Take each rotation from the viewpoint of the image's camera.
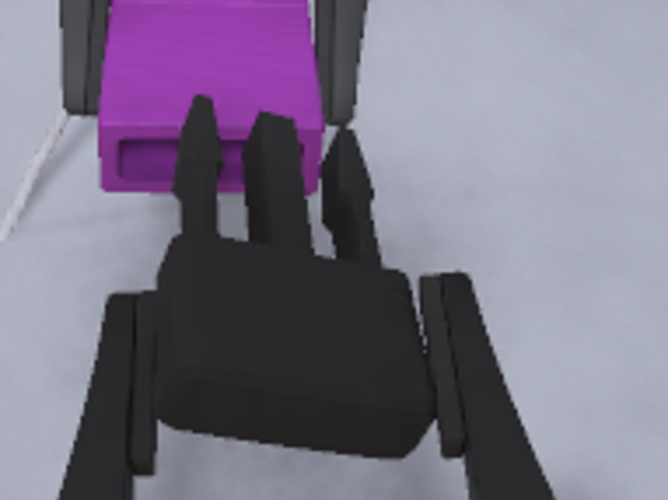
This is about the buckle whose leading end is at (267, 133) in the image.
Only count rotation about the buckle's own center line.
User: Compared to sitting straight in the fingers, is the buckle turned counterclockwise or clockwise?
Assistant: clockwise
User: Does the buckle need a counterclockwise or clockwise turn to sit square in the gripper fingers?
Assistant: counterclockwise
